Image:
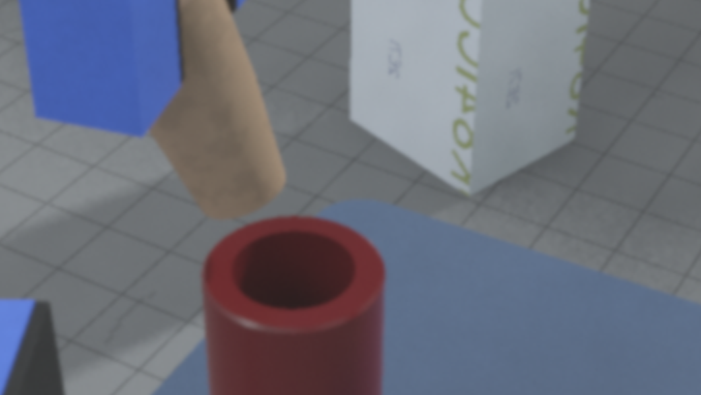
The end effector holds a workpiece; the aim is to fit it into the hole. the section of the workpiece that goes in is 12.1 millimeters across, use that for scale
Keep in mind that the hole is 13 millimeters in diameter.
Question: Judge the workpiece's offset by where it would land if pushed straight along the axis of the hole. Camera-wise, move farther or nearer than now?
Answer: Nearer

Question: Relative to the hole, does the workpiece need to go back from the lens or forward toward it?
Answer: Forward toward the lens, 6 mm.

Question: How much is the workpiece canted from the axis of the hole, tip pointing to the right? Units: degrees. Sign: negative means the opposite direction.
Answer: +19

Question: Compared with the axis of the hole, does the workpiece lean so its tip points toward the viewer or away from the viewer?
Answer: Toward

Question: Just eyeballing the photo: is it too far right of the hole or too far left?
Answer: It's too far left.

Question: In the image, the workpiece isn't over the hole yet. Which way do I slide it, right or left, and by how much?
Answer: Right, 5 mm
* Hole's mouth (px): (293, 269)
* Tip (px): (242, 190)
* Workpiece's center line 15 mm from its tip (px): (187, 72)
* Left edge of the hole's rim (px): (231, 271)
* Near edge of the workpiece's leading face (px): (242, 216)
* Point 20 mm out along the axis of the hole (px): (290, 109)
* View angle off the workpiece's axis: 59°
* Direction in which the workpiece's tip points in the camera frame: [0.29, 0.77, 0.56]
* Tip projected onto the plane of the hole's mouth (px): (245, 237)
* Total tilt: 20°
